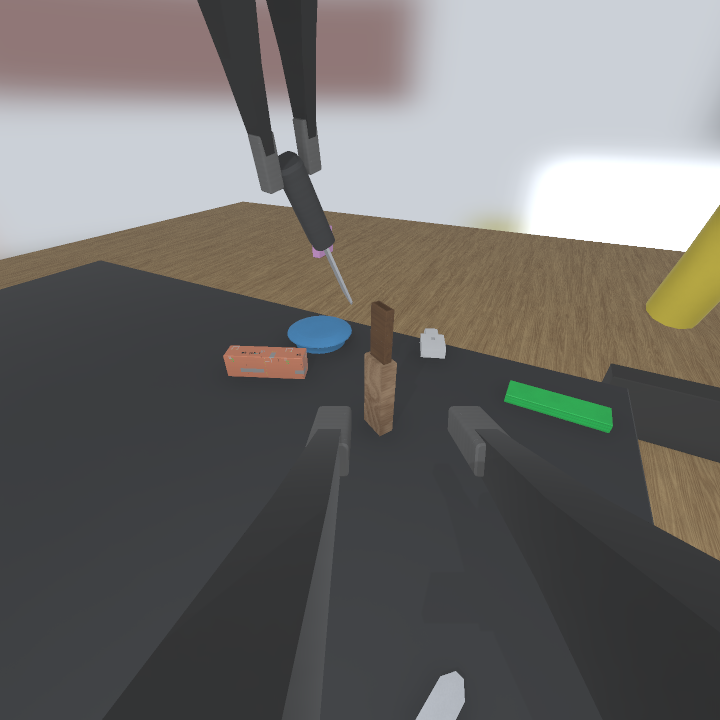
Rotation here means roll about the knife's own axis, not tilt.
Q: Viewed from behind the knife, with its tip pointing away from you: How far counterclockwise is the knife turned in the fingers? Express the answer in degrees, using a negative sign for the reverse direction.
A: -26

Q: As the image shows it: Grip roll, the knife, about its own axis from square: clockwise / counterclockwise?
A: Clockwise

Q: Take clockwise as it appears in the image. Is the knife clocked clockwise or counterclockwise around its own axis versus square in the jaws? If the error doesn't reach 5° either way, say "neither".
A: Clockwise

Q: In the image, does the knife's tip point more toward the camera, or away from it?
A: Away
